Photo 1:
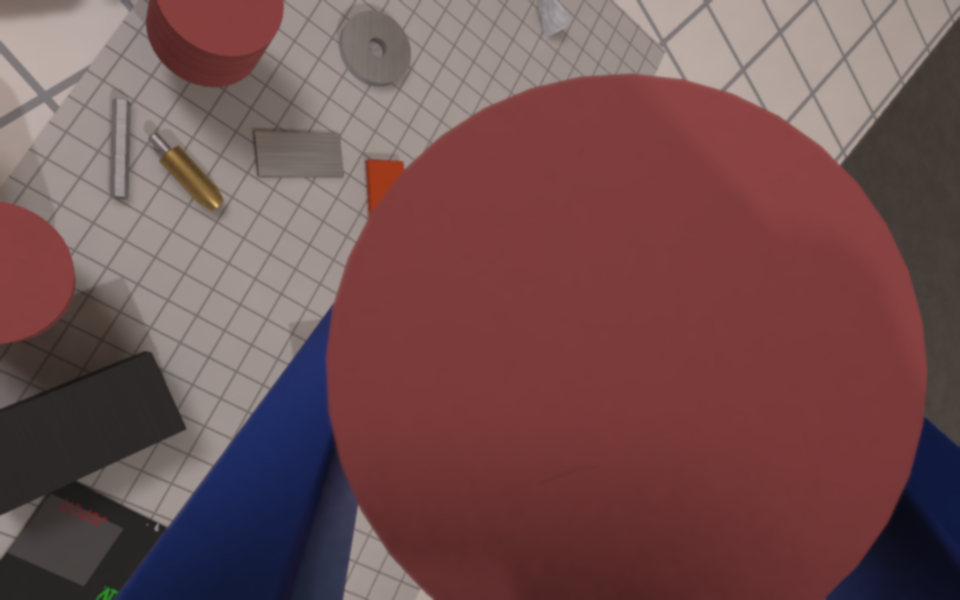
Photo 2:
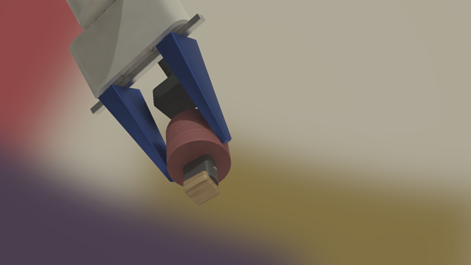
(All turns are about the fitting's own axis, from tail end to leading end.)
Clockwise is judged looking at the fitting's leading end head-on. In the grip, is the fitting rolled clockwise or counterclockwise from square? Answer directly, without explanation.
Clockwise
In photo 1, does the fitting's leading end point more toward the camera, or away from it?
Away
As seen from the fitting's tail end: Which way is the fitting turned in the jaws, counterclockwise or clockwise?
Counterclockwise
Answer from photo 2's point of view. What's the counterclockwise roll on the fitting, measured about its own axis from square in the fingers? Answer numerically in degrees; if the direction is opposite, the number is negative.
-11
